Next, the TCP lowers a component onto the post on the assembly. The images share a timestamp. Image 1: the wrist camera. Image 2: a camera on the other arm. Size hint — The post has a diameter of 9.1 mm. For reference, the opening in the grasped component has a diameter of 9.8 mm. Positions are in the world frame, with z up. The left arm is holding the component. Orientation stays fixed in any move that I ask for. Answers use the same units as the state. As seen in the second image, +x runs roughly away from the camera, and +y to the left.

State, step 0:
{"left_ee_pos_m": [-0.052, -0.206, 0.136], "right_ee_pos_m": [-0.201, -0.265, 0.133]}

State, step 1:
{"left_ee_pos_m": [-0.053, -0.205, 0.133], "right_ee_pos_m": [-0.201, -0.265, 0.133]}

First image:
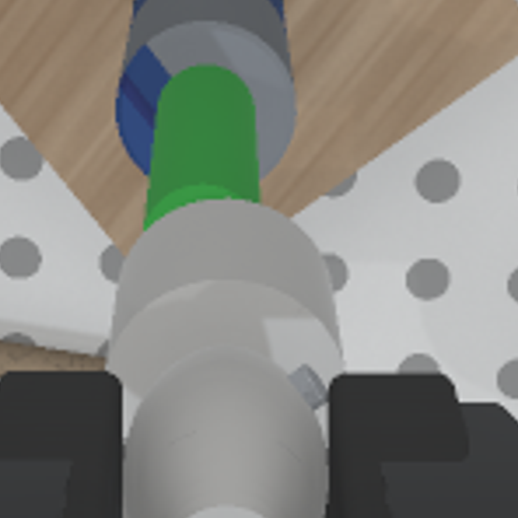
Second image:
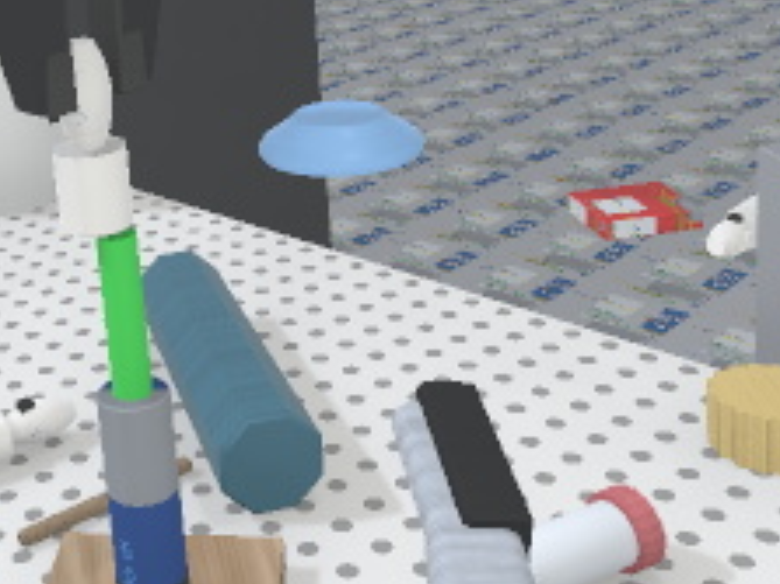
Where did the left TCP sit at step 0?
[-0.052, -0.206, 0.136]
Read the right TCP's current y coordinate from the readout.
-0.265
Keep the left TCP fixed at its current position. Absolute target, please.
[-0.053, -0.205, 0.133]
